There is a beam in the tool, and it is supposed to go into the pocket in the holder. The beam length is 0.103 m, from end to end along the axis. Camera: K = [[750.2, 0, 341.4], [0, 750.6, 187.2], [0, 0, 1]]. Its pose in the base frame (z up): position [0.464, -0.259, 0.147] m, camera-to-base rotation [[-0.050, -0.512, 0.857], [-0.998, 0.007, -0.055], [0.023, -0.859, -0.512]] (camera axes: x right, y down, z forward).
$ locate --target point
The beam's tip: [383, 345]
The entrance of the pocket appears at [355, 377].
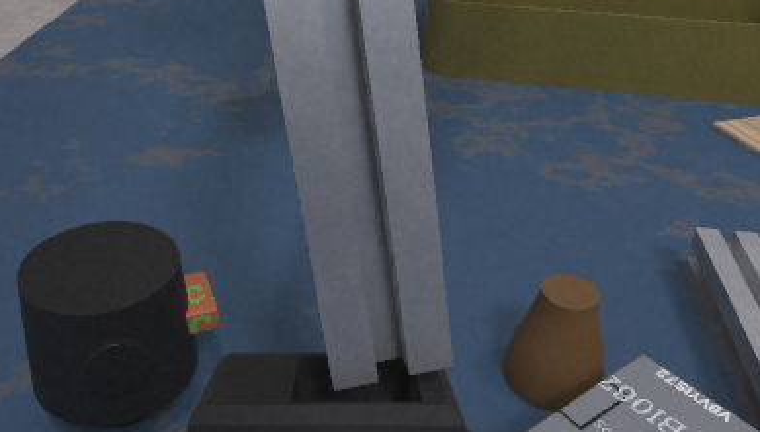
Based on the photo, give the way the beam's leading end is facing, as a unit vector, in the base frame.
[-0.17, -0.16, -0.97]

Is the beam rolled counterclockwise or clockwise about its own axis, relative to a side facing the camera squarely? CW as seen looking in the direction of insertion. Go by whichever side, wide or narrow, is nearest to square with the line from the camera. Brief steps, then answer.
Across its leading end, its midline runs from [327, 356] to [439, 334]
Square to the camera, that would run from [327, 353] to [440, 337]
So it's rolled about 5° counterclockwise
=> Counterclockwise

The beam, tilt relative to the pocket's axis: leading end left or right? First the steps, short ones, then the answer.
Leading end at [383, 345]
50 mm back along its center line: [342, 65]
If it were straight, that would be at [385, 55]
The difference has a component of 42.3 px left
At about 6.28 px/mm, that's 42.3 / 6.28 = 6.7 mm
Its back end leans asin(6.7 / 50) = 8° that way, so its leading end points right
=> Right

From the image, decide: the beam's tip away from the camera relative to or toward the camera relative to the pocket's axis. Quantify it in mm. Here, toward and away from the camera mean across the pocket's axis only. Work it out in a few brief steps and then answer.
Leading end at [383, 345], pocket at [355, 377]
Gap along the axis ≈ 4.2 mm
Pushed straight in, it lands at [383, 368]
Its miss has a component of 9.1 px away from the camera
Scale that way ≈ 2.07 px/mm
Offset = 9.1 / 2.07 = 4.4 mm
=> 4.4 mm away

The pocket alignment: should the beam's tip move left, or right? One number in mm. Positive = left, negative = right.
+4.8

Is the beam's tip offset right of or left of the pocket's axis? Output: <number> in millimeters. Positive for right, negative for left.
+4.8

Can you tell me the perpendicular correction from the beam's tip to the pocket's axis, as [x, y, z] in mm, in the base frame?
[-3.6, 5.2, 1.6]

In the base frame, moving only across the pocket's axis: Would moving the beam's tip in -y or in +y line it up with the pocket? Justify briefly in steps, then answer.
Move right ≈ -4.8 mm, along [-0.09, -1.00, 0.04]
Move away from the camera ≈ -4.4 mm, along [0.91, -0.09, -0.41]
y: -4.8 × -1.0 + -4.4 × -0.09 = 5.2 mm
=> +y

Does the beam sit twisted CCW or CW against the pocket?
It sits twisted 6° CCW.

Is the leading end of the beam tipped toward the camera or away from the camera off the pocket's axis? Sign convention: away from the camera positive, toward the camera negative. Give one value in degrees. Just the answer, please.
+15

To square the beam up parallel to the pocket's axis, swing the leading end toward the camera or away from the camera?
Toward
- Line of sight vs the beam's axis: 57 degrees
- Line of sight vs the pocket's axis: 69 degrees
